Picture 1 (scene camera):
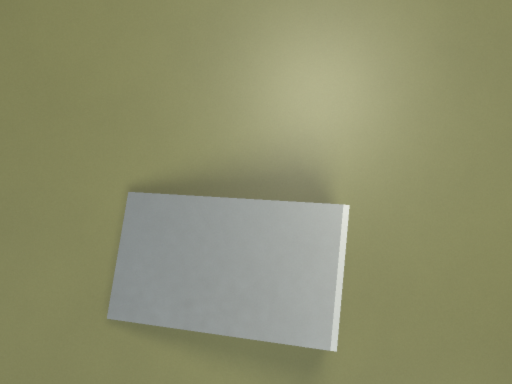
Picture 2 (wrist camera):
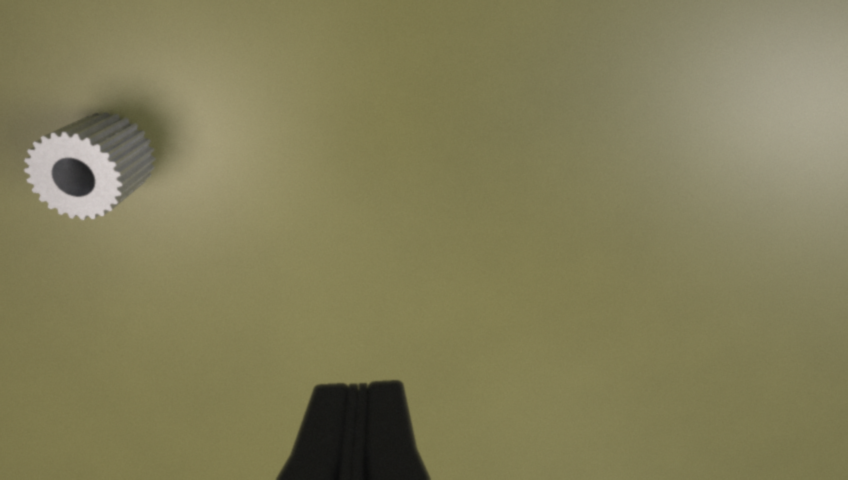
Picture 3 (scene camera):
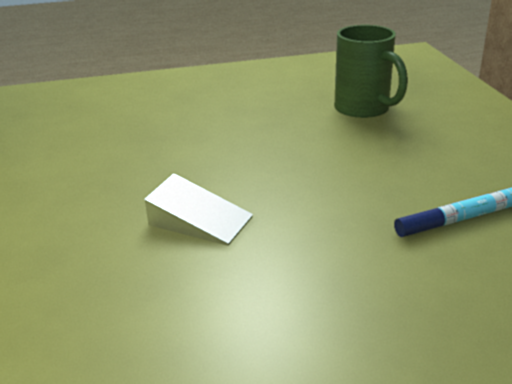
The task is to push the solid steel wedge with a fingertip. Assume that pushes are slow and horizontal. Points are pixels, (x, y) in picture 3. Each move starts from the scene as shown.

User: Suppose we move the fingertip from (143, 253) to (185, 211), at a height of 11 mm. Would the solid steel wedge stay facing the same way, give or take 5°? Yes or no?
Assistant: Yes

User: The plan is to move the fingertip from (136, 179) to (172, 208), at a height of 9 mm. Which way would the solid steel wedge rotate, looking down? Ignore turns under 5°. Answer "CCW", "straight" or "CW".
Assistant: CCW

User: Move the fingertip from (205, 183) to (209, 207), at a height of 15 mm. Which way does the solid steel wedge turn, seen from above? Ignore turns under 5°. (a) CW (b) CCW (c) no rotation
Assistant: a

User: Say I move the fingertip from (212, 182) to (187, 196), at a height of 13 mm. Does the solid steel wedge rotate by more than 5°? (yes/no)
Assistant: yes

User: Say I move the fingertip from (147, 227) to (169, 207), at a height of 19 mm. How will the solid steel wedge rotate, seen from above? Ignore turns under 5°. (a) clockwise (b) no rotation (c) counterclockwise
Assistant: a

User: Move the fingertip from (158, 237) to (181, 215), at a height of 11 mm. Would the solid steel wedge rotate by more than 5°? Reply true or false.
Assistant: false

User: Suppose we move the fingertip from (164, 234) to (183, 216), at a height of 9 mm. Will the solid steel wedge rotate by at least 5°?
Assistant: No

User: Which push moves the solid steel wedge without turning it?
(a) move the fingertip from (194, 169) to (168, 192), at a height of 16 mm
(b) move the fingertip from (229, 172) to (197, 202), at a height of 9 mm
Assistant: (b)
